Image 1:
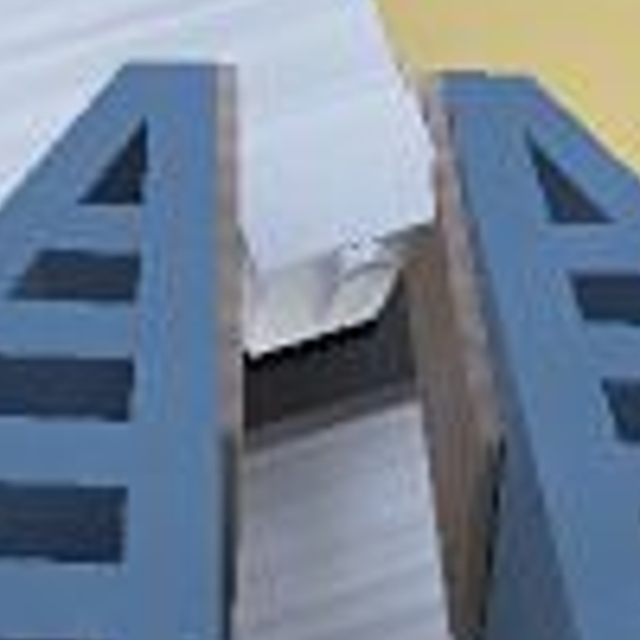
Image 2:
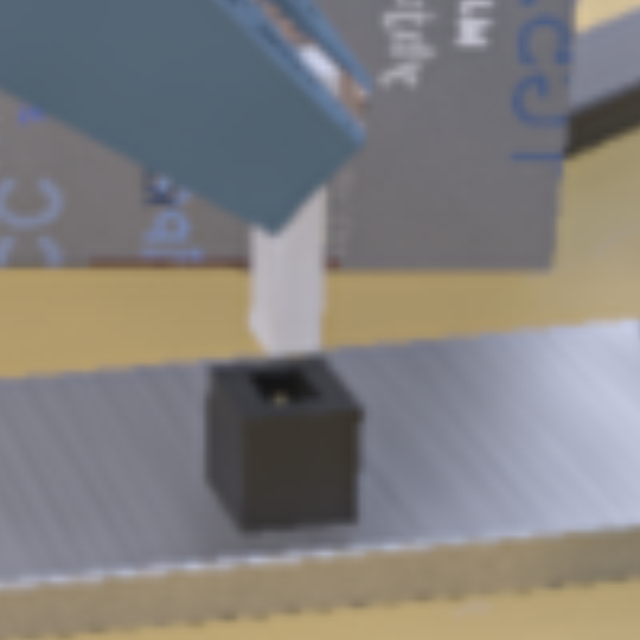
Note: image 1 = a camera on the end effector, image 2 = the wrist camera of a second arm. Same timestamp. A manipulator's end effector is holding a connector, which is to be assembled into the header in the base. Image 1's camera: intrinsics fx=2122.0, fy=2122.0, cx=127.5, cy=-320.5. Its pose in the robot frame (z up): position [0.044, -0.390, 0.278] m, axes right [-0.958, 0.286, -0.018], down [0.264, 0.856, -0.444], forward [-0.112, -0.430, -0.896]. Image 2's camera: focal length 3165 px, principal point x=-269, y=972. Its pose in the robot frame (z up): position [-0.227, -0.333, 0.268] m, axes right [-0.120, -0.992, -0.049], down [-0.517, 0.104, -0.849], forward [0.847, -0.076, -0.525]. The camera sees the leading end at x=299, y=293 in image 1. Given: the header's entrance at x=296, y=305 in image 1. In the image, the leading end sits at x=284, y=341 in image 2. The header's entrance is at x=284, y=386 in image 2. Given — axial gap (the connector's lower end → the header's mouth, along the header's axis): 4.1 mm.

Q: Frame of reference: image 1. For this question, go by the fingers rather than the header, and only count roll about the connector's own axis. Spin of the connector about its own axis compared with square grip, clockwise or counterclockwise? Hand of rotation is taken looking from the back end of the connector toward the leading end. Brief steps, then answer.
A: Across its leading end, its midline runs from x=234, y=313 to x=364, y=273
Square in the fingers, that would run from x=231, y=290 to x=368, y=296
So it's rolled about 19° counterclockwise
Answer: counterclockwise
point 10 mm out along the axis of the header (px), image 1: x=307, y=268
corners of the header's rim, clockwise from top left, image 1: x=212, y=278, x=349, y=236, x=382, y=332, x=242, y=376
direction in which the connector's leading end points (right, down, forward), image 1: [0.01, 0.44, 0.90]
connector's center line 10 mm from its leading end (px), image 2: x=289, y=231
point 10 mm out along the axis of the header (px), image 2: x=289, y=277
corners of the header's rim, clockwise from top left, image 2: x=244, y=373, x=301, y=368, x=325, y=399, x=266, y=405
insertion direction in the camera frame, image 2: [0.05, 0.85, 0.53]
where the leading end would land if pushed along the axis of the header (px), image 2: x=282, y=386
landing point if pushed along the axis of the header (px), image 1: x=295, y=308
